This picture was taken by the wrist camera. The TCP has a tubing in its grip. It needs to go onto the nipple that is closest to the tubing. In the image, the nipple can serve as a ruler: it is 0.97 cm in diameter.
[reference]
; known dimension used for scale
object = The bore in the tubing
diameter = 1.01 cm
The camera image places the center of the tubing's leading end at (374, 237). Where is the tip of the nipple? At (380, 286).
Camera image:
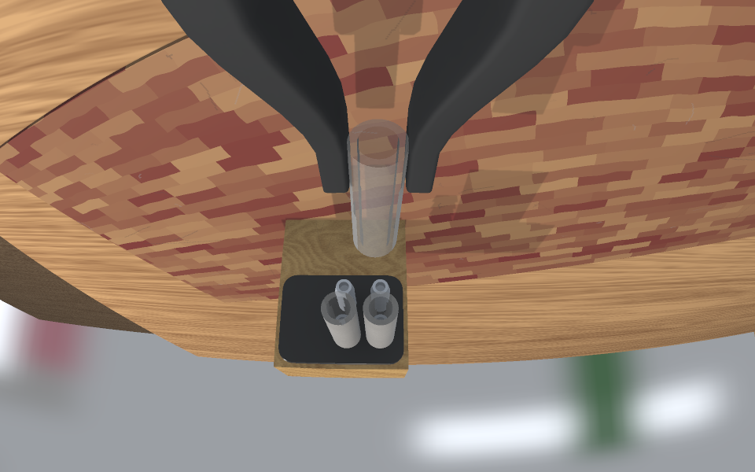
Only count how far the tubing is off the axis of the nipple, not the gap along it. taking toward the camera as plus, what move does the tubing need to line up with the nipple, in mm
-4 mm
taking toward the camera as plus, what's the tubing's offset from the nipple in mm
+4 mm
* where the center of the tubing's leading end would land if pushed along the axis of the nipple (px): (375, 295)
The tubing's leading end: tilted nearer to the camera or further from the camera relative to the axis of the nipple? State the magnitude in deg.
nearer, 1°
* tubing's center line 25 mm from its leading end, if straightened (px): (374, 200)
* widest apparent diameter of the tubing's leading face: 43 px
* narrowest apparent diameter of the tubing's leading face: 39 px
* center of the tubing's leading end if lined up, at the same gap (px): (381, 226)
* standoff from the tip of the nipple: 63 mm
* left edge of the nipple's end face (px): (372, 286)
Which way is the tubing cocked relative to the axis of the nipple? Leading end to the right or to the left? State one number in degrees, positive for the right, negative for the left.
-1
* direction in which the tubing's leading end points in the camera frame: [-0.02, 0.45, 0.89]
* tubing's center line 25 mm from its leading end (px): (376, 199)
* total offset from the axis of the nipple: 5 mm
